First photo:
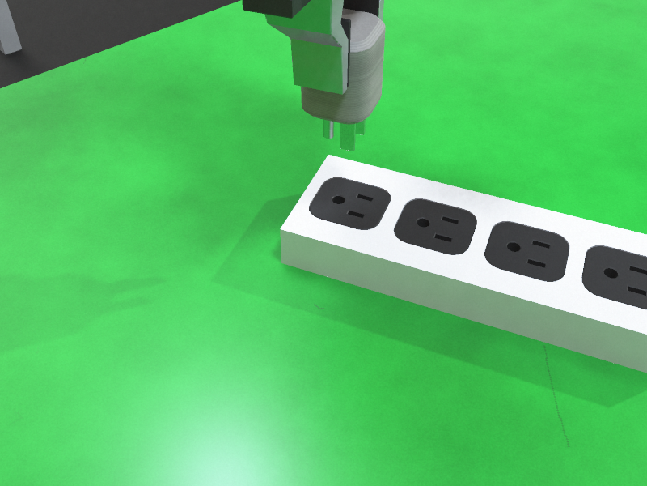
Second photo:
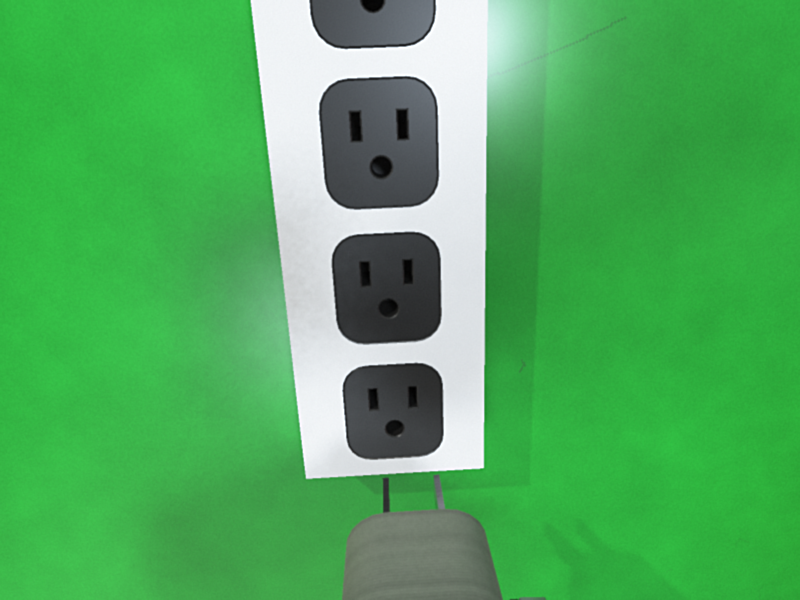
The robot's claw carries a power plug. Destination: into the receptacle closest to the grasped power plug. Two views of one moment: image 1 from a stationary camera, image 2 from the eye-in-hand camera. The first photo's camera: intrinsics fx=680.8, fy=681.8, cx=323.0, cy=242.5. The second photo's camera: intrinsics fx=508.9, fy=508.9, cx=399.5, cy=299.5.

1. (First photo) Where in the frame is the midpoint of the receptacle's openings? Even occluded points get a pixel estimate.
x=350, y=202

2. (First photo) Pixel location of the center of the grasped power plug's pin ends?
x=341, y=139

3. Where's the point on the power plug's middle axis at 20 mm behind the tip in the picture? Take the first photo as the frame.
x=341, y=98

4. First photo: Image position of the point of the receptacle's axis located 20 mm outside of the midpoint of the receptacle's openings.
x=352, y=168

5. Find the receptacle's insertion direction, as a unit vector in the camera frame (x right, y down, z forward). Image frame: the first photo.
[-0.01, 0.71, 0.70]

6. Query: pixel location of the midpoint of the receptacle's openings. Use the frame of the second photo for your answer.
x=394, y=412

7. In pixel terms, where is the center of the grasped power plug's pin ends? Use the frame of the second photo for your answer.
x=412, y=502

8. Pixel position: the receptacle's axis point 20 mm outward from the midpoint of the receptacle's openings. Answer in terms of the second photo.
x=395, y=448

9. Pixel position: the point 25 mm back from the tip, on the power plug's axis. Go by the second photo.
x=419, y=585

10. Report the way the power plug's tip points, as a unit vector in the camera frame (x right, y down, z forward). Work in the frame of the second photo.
[-0.04, -0.32, 0.95]

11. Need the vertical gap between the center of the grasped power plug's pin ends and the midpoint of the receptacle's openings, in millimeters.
37.4 mm

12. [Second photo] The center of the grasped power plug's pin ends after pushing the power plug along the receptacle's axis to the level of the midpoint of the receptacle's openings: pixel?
x=405, y=424

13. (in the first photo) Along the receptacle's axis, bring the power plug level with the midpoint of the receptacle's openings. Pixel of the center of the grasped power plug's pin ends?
x=338, y=204

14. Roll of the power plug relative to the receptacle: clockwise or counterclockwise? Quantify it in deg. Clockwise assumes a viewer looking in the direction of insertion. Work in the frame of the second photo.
0°

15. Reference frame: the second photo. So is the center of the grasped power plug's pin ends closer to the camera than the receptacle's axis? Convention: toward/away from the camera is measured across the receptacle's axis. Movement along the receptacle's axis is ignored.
no

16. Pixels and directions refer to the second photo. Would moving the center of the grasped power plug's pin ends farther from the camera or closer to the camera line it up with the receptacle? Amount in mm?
closer, 4.5 mm

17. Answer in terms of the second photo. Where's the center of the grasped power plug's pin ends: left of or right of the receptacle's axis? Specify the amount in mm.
right, 3.3 mm
